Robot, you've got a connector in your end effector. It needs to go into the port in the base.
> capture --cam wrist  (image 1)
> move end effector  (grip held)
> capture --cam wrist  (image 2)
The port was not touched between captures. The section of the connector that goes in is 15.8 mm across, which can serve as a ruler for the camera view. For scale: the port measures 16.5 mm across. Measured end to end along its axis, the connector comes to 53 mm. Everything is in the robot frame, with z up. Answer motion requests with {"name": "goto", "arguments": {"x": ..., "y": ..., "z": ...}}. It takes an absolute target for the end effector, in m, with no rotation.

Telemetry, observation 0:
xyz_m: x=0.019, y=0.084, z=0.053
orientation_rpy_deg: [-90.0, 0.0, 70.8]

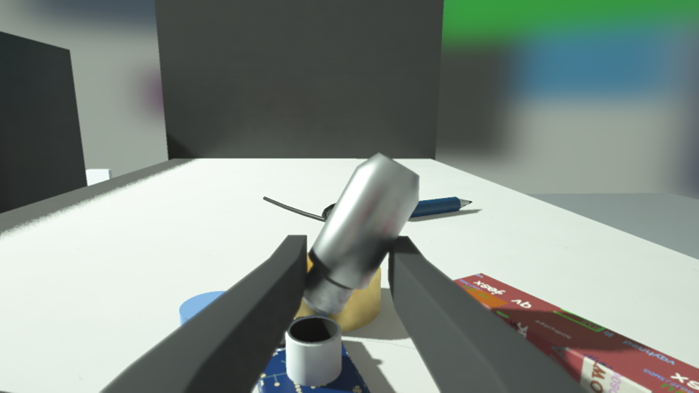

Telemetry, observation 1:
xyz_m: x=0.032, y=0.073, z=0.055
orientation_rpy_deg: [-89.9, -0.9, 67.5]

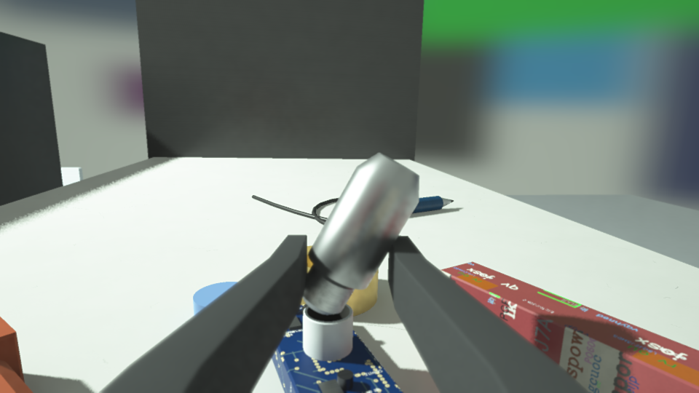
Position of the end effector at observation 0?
x=0.019, y=0.084, z=0.053
